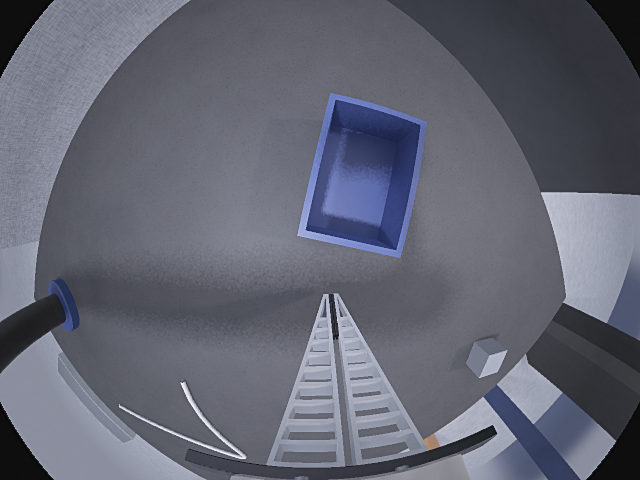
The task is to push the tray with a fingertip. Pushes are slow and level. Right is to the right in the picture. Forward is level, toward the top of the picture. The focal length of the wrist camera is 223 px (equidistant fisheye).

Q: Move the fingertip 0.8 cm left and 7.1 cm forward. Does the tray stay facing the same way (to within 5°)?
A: No.
